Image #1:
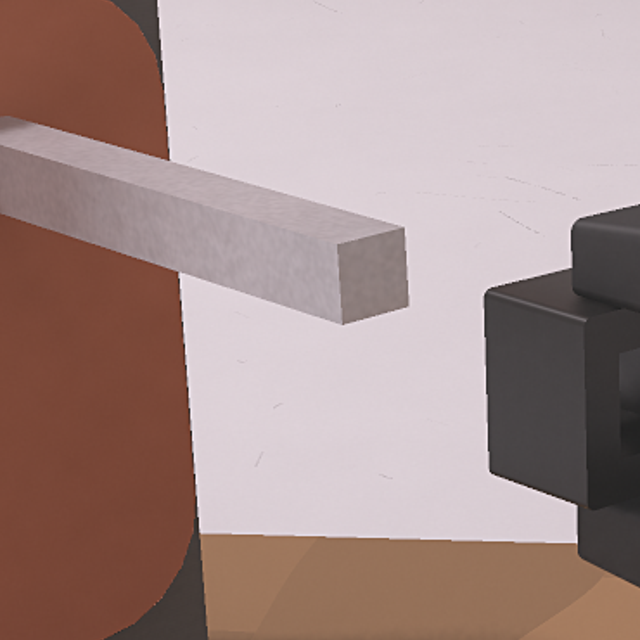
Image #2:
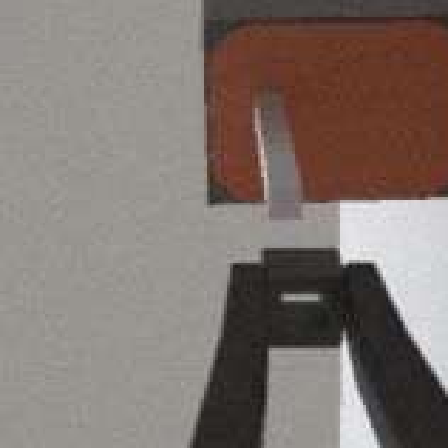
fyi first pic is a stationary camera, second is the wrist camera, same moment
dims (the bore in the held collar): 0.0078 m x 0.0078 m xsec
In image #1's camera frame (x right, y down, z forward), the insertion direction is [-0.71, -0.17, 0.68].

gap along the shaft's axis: 27.0 mm
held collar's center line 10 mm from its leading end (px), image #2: [303, 309]
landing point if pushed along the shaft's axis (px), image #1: [340, 293]
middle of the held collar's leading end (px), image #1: [558, 362]
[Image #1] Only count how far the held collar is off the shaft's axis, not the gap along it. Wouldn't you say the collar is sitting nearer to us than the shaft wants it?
Yes
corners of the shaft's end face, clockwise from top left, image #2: [268, 189], [301, 189], [301, 219], [268, 220]
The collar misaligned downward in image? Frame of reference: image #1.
Yes
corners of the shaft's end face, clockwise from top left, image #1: [337, 244], [404, 227], [409, 306], [342, 325]
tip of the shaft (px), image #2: [285, 204]
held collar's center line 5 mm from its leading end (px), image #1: [602, 376]
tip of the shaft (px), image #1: [373, 275]
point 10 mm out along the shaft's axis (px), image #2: [288, 225]
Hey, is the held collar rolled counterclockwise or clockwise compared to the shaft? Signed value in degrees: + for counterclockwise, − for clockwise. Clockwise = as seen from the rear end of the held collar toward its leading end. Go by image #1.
-1
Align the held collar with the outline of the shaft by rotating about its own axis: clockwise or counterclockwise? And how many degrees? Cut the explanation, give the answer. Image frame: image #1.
counterclockwise, 1°
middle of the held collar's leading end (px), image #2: [299, 282]
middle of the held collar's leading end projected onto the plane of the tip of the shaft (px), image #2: [288, 219]
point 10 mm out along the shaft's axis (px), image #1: [450, 299]
